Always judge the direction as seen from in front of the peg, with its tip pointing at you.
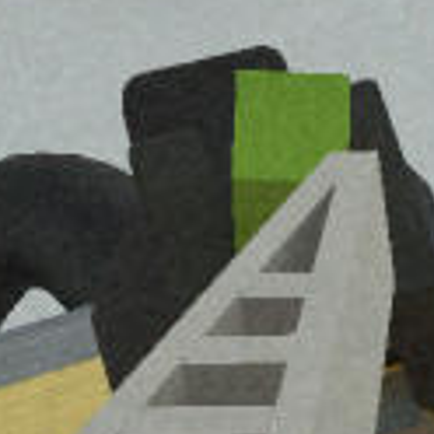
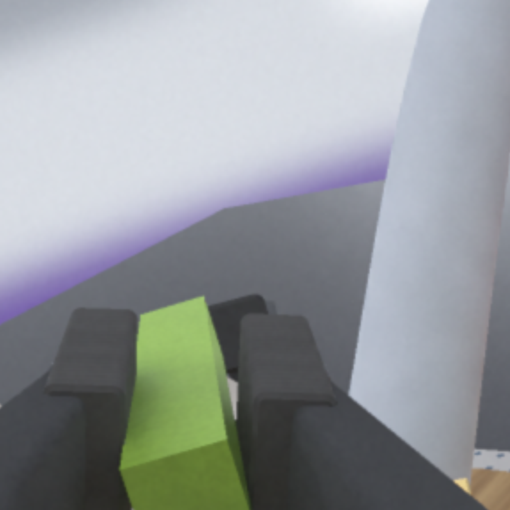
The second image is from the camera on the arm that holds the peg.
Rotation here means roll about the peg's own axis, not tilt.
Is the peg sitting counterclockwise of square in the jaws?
no
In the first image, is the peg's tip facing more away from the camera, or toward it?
toward
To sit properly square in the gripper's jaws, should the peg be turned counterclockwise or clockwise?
counterclockwise
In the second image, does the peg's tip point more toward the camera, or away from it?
away
